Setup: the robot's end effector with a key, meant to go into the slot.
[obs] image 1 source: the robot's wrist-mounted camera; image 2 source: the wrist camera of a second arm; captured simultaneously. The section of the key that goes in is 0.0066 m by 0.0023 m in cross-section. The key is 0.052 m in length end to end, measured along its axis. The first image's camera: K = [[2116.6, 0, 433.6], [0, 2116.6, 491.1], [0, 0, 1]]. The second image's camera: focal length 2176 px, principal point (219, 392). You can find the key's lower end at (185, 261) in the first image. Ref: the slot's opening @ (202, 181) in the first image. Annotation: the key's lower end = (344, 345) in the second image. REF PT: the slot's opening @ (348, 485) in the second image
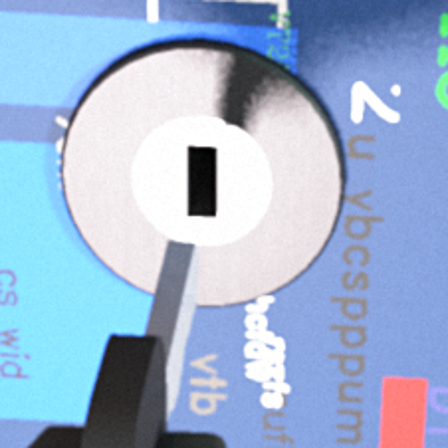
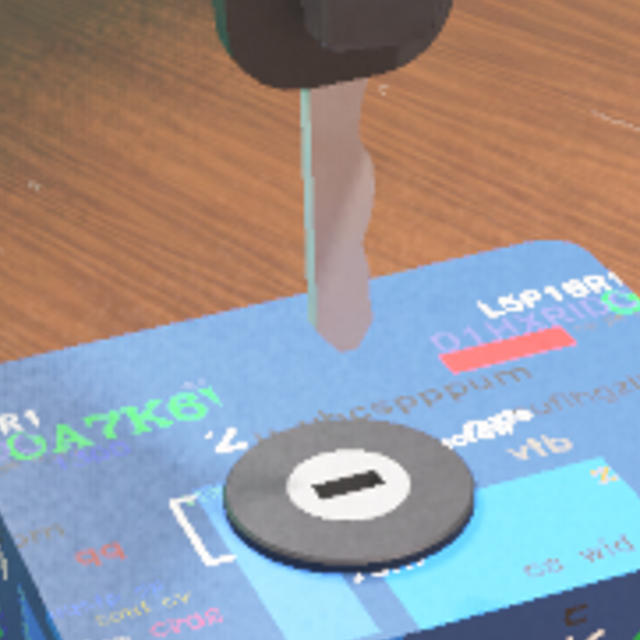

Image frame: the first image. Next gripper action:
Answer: It's lined up and straight, so push it straight in.
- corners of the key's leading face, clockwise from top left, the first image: (171, 249), (199, 251), (199, 272), (172, 270)
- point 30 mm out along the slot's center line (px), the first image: (165, 332)
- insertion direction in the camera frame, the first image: [0.00, -0.53, 0.85]
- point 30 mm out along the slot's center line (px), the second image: (342, 229)
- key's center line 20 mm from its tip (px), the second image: (339, 165)
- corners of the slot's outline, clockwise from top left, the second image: (310, 485), (375, 469), (387, 484), (321, 501)
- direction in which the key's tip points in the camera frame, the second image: [0.05, 0.84, 0.53]
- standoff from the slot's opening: 17 mm
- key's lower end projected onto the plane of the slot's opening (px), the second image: (347, 484)
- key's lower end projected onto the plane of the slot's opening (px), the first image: (204, 181)
